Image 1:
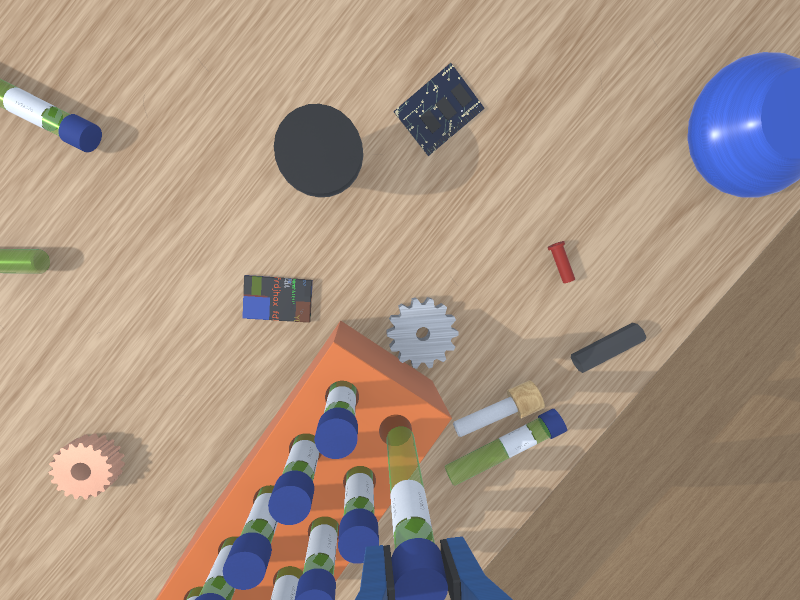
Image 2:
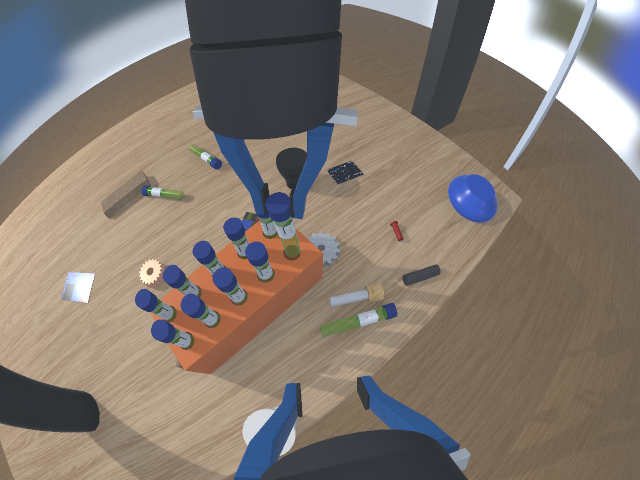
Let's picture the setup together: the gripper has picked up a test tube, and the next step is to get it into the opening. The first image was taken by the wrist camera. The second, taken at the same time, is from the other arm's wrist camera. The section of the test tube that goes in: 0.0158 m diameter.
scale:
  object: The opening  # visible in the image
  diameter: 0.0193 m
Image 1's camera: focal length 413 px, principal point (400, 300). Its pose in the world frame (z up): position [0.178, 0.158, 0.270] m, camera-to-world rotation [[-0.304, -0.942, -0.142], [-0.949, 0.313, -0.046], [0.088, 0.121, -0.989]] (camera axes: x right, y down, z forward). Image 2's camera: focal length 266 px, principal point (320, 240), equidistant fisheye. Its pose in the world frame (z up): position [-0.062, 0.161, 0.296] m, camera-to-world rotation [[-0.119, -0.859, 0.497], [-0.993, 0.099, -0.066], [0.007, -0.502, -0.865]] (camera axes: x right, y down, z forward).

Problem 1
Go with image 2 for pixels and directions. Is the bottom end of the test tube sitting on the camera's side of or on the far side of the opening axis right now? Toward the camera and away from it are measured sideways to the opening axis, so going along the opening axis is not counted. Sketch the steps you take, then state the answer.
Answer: Image 2: tip at (293, 250), opening at (292, 252)
Image 1: tip at (400, 438), opening at (395, 430)
Let g be the gap along the axis, d the offset away from image 2's camera, and s the offset to the right in image 2
s ≈ 1.4 mm
In image 2 it looks 1.6 mm out along the axis: 0.47 g + 0.88 d = 1.6
In image 1 it looks 4.6 mm out along the axis: 0.42 g - 0.88 d - 0.21 s = 4.6
Solving: g = 7.3 mm, d = -2.1 mm
Answer: camera's side

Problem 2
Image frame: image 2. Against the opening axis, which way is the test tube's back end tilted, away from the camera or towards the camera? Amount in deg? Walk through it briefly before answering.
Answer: If it were straight, the test tube would be seen about 28° from end-on
It's seen about 23° from end-on
Its back end leans 28 - 23 = 5° towards the camera, so its tip points away from the camera
Answer: 5 deg towards

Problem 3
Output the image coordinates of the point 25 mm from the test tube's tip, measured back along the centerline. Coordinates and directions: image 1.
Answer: (403, 465)

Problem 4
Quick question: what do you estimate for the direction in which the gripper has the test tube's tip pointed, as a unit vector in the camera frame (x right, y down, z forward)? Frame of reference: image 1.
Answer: [-0.07, -0.23, 0.97]

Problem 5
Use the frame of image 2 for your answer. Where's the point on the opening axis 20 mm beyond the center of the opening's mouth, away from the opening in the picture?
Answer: (290, 243)

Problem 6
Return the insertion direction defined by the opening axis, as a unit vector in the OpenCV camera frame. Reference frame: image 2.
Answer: [-0.01, 0.50, 0.87]

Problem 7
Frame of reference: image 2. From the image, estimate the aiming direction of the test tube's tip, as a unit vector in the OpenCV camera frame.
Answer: [0.03, 0.41, 0.91]

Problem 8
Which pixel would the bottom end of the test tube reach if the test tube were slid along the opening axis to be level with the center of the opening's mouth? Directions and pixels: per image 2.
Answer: (293, 253)

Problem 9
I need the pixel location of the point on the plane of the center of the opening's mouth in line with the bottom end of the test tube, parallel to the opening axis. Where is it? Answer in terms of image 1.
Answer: (399, 432)
